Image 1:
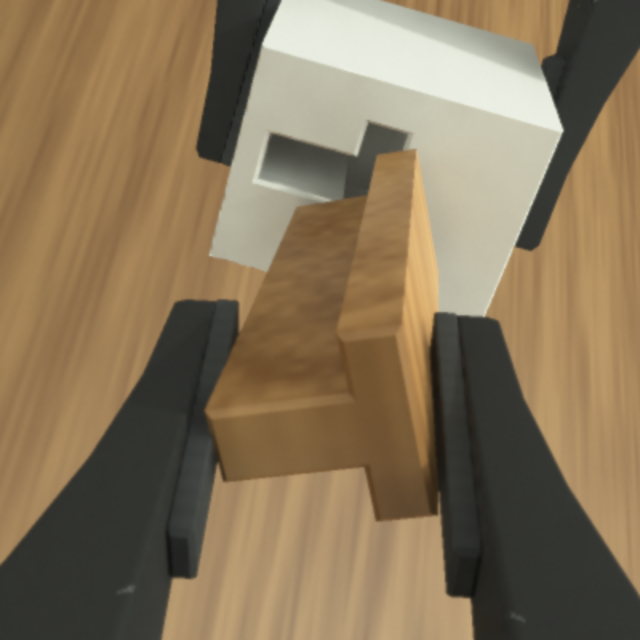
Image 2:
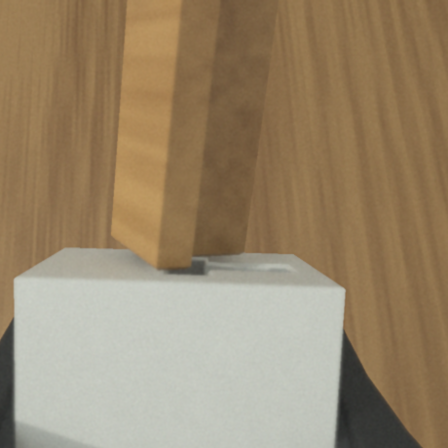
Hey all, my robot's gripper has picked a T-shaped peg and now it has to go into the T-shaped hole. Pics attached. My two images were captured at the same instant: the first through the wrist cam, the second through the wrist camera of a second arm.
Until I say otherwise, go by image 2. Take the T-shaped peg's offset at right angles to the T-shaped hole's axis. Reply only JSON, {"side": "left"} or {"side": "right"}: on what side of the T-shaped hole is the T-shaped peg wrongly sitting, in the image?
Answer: {"side": "left"}

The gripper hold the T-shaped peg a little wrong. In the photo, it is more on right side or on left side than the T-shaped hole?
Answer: Left side

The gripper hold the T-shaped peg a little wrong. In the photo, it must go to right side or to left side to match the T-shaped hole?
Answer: Right side

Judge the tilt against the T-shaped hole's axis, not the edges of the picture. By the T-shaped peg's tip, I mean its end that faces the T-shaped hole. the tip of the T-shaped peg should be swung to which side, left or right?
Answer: right

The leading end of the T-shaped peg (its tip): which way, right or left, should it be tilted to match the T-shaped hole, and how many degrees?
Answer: Right, 4°

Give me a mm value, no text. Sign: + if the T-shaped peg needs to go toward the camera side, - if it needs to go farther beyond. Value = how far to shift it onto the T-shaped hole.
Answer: 4

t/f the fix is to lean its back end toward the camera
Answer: false

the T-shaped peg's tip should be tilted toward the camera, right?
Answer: yes
